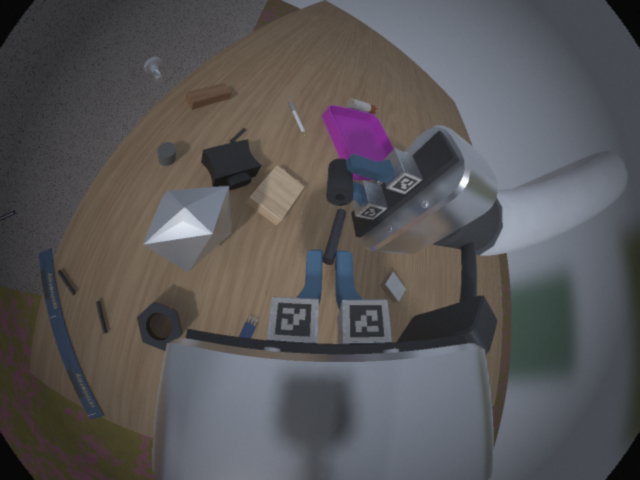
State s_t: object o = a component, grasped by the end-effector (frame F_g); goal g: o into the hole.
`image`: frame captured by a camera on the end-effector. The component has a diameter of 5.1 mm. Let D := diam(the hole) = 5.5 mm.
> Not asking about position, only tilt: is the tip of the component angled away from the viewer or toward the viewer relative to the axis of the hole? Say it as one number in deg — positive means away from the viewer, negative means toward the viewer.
9

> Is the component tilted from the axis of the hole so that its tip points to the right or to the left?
Right

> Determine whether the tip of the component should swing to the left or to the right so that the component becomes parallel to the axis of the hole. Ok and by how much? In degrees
Left, 10°
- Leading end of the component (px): [341, 212]
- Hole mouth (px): [339, 197]
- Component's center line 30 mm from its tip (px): [328, 260]
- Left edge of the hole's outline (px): [334, 197]
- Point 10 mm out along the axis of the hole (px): [339, 212]
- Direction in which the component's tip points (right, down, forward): [0.25, -0.76, 0.60]
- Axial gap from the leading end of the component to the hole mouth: 10.6 mm
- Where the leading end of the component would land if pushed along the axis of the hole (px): [341, 196]
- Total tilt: 13°
